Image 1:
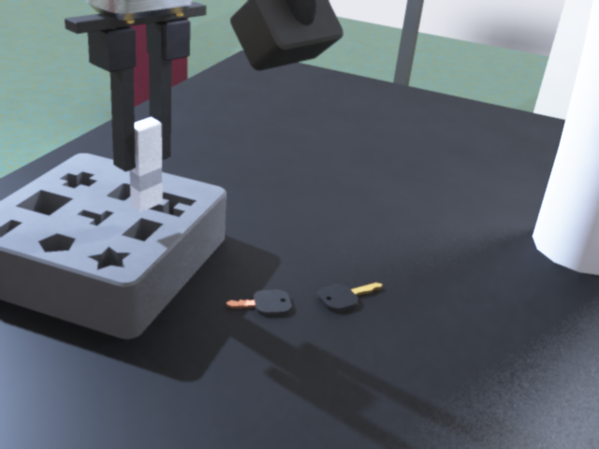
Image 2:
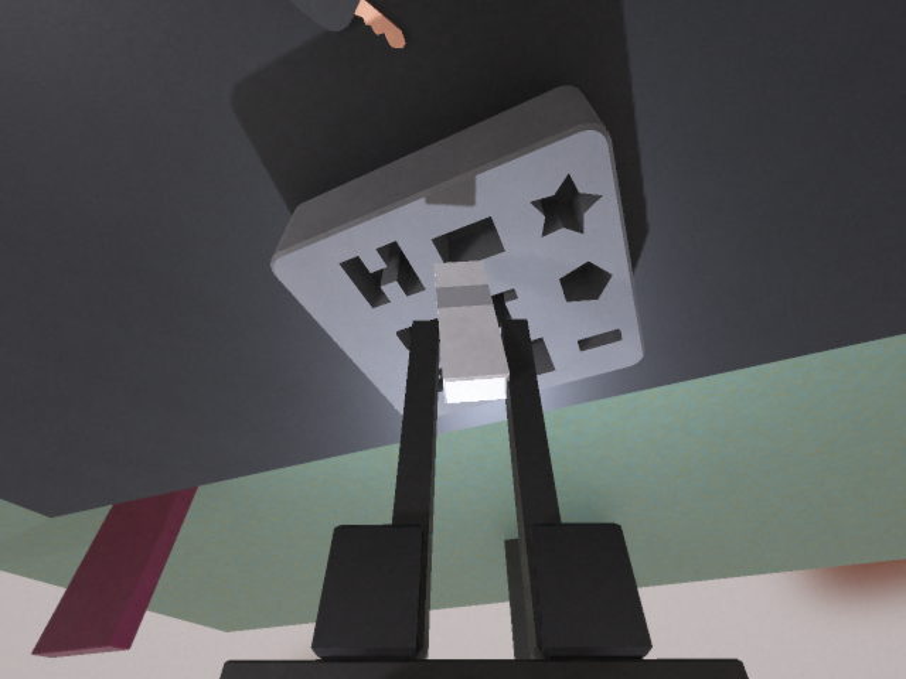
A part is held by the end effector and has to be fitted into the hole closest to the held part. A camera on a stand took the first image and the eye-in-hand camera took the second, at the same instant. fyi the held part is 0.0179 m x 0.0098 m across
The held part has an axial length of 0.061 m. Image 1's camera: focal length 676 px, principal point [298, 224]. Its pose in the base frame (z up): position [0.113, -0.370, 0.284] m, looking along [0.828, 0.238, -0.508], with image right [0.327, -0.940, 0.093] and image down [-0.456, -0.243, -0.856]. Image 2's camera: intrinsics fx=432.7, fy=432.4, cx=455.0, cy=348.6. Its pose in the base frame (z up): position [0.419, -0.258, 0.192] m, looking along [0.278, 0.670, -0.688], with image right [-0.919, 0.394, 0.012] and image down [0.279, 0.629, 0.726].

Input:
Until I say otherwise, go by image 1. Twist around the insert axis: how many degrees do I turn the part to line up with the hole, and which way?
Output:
22°, counterclockwise

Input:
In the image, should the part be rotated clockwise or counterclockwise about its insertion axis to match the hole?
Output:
counterclockwise

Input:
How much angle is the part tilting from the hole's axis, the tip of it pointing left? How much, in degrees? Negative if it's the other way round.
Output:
0

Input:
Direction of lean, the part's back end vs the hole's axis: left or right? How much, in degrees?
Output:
0°

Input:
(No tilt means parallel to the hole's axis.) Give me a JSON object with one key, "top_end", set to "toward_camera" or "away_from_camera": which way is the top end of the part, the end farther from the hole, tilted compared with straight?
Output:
{"top_end": "toward_camera"}

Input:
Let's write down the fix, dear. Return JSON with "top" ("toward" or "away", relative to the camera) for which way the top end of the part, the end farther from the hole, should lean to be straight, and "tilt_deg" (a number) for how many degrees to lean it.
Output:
{"top": "away", "tilt_deg": 6}

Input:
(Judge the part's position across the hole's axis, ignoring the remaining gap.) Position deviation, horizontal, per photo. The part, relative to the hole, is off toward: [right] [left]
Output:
Right

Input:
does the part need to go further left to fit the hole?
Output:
yes
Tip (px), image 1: [146, 204]
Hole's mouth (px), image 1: [142, 229]
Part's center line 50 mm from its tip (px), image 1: [145, 138]
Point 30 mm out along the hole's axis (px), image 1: [141, 189]
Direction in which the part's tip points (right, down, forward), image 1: [-0.11, 0.80, 0.59]
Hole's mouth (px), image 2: [468, 245]
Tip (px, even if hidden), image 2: [458, 272]
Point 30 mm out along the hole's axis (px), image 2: [471, 292]
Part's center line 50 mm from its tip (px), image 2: [472, 363]
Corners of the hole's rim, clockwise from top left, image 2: [431, 239], [491, 216], [505, 251], [448, 271]
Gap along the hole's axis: 16.9 mm
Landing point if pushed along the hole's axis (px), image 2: [457, 247]
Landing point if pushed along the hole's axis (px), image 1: [147, 226]

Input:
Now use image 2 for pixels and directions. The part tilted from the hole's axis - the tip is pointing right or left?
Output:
Left

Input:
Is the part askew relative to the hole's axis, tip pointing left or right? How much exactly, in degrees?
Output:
Left, 4°

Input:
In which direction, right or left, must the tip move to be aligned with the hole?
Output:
Right

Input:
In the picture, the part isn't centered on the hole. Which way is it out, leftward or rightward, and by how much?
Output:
Leftward, 4.4 mm
